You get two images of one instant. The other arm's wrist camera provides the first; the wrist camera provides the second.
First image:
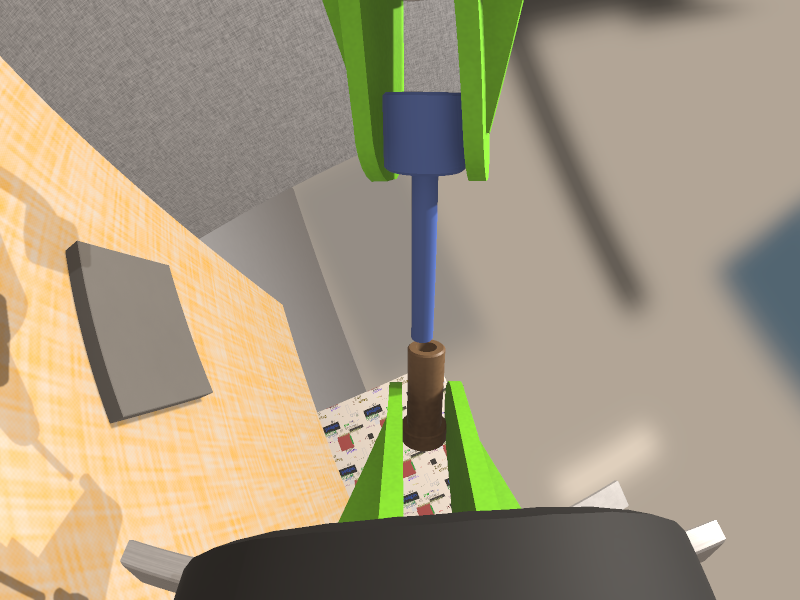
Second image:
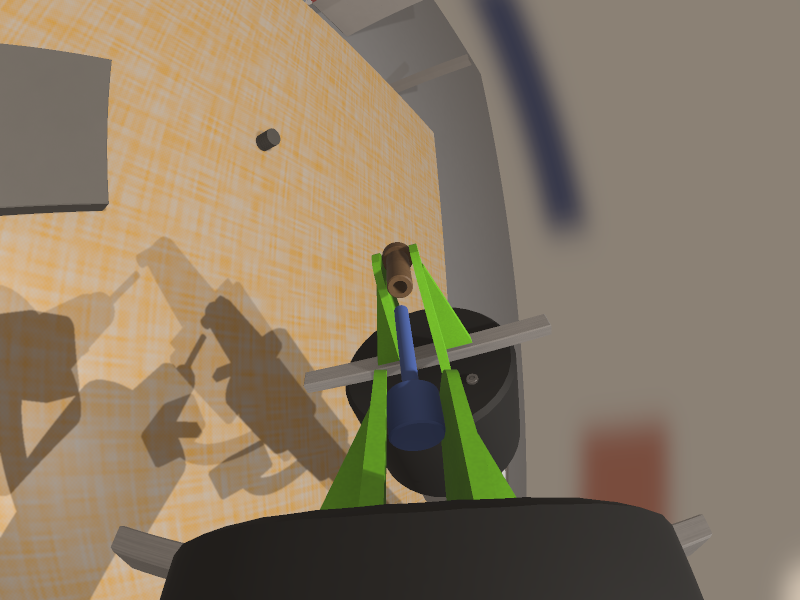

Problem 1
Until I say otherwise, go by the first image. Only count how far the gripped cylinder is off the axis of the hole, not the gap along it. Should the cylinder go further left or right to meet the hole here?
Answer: right
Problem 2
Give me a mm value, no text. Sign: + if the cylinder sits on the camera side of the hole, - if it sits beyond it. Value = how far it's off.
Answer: 5.5
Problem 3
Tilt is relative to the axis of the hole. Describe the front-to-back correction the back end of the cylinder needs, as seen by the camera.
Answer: Leaning away from the camera
